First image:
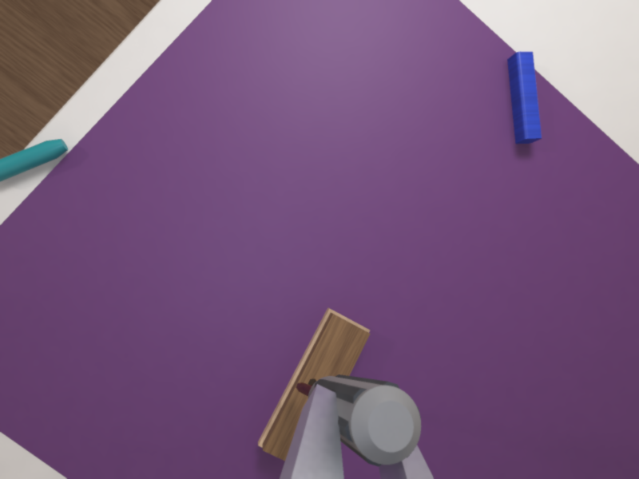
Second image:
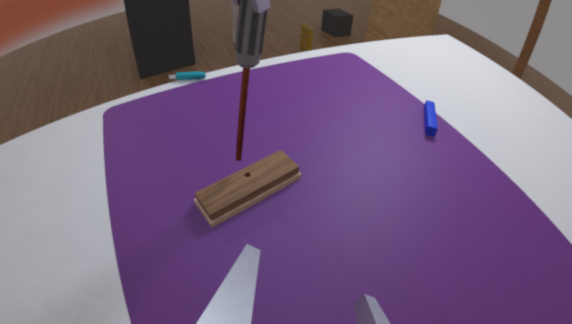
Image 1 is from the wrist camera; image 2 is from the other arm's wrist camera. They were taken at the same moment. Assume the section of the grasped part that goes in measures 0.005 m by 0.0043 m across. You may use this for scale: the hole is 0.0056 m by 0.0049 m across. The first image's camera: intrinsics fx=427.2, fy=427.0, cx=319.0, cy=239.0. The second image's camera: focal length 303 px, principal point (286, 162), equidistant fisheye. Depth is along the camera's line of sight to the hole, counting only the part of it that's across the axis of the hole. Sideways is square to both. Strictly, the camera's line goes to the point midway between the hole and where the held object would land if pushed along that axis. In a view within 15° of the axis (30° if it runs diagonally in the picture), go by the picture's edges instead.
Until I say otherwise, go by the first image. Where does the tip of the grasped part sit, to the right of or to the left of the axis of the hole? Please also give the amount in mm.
left, 6.9 mm
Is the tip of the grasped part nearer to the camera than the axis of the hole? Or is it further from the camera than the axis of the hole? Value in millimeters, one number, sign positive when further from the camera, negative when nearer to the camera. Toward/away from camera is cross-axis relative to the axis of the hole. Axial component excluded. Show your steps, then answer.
The first image: leading end at (300, 386), hole at (312, 383)
The second image: leading end at (238, 159), hole at (247, 174)
Let g be the gap along the axis, d the offset away from the first image's camera, and s the offset to the right in the first image
s ≈ -6.9 mm
In the first image it looks -1.7 mm out along the axis: 0.3 g + 0.95 d + 0.04 s = -1.7
In the second image it looks 12.3 mm out along the axis: 0.68 g - 0.73 d - 0.07 s = 12.3
Solving: g = 11.8 mm, d = -5.2 mm
Answer: -5.2
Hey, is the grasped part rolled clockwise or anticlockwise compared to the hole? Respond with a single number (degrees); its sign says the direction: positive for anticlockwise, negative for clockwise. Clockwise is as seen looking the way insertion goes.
2
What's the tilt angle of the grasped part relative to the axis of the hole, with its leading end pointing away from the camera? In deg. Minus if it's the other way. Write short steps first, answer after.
Leading end at (300, 386)
50 mm back along its center line: (316, 393)
If it were straight, that would be at (314, 420)
The difference has a component of 21.3 px nearer to the camera
At about 2.37 px/mm, that's 21.3 / 2.37 = 9.0 mm
Its tail end leans asin(9.0 / 50) = 10° that way, so its leading end points further from the camera
Answer: 10
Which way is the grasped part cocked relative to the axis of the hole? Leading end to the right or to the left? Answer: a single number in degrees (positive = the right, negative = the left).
-6
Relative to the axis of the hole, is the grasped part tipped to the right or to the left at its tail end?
right
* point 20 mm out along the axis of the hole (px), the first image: (318, 393)
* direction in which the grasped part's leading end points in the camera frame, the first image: [-0.18, 0.27, 0.95]
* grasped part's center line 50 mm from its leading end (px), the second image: (243, 100)
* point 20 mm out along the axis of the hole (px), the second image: (246, 156)
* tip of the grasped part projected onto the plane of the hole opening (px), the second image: (239, 169)
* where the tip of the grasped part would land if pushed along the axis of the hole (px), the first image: (297, 380)
